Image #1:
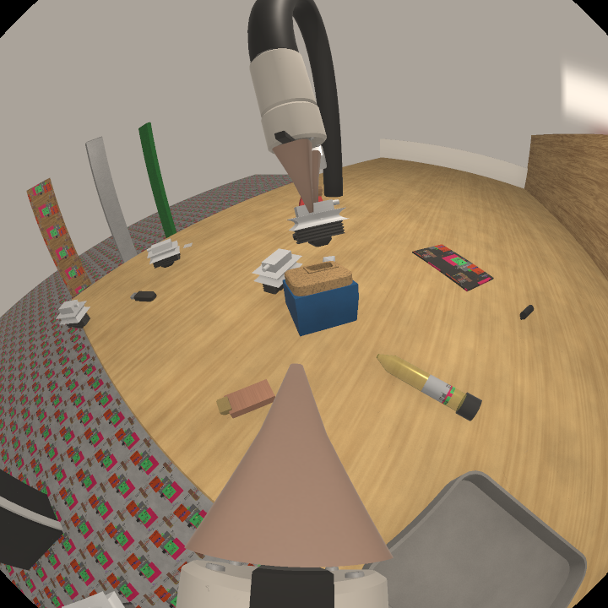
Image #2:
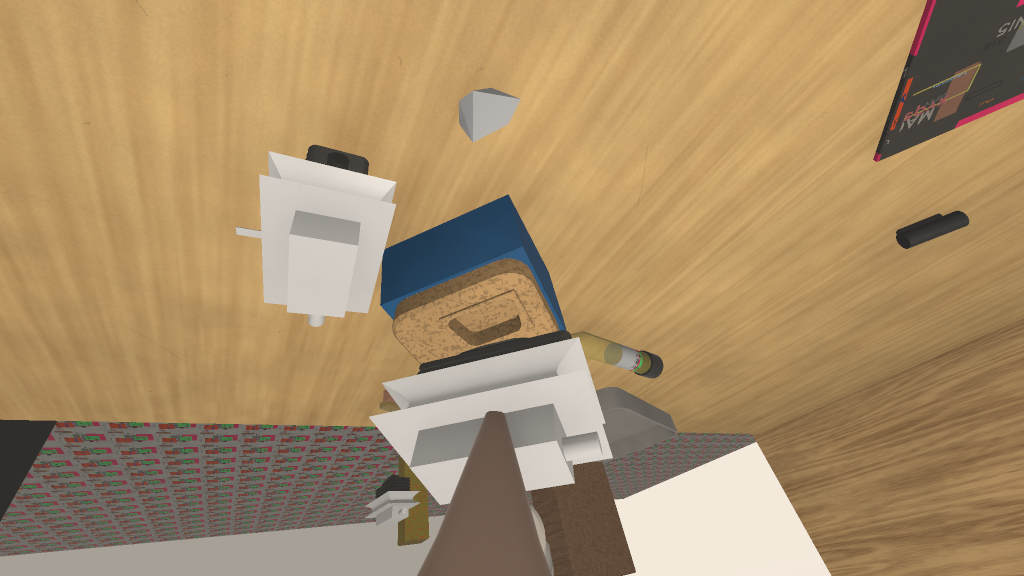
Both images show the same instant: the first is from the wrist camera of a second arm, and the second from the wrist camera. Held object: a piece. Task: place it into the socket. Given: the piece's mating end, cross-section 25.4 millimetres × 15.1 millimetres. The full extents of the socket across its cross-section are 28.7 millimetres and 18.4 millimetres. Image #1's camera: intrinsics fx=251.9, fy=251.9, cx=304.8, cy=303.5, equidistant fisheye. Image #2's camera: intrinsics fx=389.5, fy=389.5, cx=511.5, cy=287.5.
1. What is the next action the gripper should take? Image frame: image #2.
Tilt the piece's rear end 6° to the right and 5° away from the viewer, pivoting on its leading end. Turn it 5° anticlockwise, as seen from its rear end. Move the piece 4.0 mm to the left and 7.0 mm away from the viewer. Then push it straight in.
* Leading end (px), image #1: (322, 245)
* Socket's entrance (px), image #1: (320, 266)
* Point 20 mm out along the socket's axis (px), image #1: (318, 248)
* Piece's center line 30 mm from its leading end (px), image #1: (315, 217)
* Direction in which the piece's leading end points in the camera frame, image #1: [0.22, 0.91, 0.34]
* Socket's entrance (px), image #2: (488, 324)
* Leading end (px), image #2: (500, 350)
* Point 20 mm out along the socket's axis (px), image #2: (490, 362)
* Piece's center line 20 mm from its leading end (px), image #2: (498, 395)
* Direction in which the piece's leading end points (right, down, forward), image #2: [0.02, -0.55, 0.83]
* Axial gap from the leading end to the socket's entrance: 20.9 mm
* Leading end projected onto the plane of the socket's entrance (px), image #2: (497, 310)
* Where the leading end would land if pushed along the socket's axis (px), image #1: (324, 264)
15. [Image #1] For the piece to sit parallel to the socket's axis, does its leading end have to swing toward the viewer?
No
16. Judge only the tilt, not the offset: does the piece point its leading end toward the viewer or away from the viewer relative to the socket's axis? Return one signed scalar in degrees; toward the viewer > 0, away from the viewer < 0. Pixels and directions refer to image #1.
+6
